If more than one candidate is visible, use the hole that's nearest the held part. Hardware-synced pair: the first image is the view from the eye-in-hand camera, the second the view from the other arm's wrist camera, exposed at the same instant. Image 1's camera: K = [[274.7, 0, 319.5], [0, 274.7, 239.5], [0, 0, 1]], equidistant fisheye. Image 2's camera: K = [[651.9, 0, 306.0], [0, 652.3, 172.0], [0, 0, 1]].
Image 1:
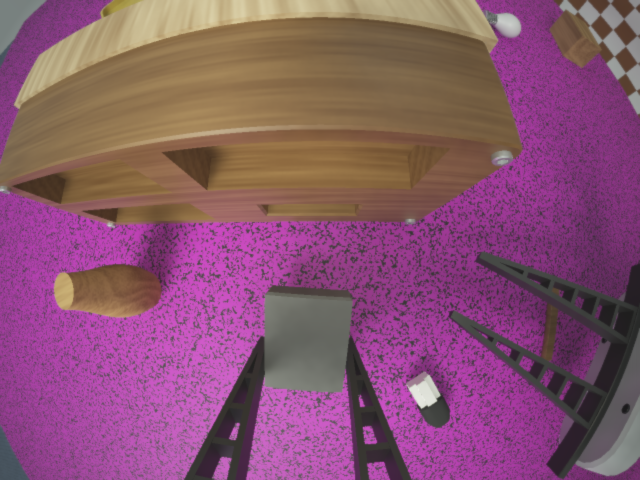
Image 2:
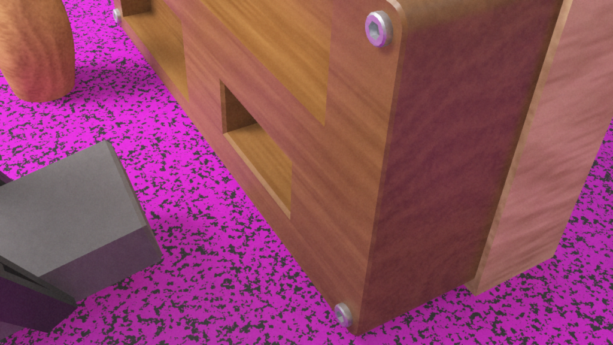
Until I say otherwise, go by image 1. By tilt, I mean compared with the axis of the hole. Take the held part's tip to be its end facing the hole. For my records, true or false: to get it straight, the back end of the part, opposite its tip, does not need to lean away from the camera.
True
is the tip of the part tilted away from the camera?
no
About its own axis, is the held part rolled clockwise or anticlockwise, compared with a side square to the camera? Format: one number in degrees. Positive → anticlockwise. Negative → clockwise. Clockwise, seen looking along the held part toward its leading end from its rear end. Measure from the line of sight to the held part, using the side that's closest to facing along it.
2
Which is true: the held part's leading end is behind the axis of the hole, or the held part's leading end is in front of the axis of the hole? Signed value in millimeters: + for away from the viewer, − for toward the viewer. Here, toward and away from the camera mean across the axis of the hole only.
4
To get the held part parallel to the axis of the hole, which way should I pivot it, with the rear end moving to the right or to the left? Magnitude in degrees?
Right, 3 deg
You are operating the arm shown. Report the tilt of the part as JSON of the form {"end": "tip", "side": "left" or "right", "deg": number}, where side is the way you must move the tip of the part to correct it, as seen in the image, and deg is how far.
{"end": "tip", "side": "left", "deg": 3}
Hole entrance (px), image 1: (310, 210)
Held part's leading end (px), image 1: (309, 291)
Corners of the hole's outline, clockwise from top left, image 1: (259, 205), (360, 204), (355, 215), (267, 215)
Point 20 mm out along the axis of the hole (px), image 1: (310, 259)
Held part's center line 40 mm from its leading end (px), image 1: (304, 373)
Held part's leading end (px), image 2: (135, 196)
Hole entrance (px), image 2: (253, 146)
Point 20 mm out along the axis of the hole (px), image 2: (183, 169)
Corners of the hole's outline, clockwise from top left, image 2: (221, 83), (289, 162), (288, 215), (223, 133)
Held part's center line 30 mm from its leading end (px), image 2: (19, 250)
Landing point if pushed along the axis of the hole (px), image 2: (252, 156)
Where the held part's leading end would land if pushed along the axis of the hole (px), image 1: (309, 212)
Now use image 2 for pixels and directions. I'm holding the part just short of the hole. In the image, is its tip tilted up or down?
Up
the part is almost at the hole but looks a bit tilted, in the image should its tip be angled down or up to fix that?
its tip should be angled down.
